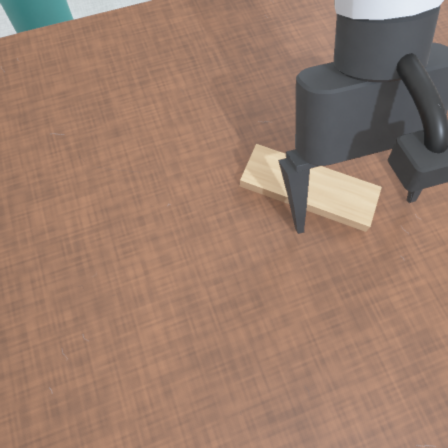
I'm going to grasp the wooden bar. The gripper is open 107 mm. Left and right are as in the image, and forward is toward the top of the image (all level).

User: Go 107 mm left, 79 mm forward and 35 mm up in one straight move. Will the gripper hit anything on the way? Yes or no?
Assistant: No
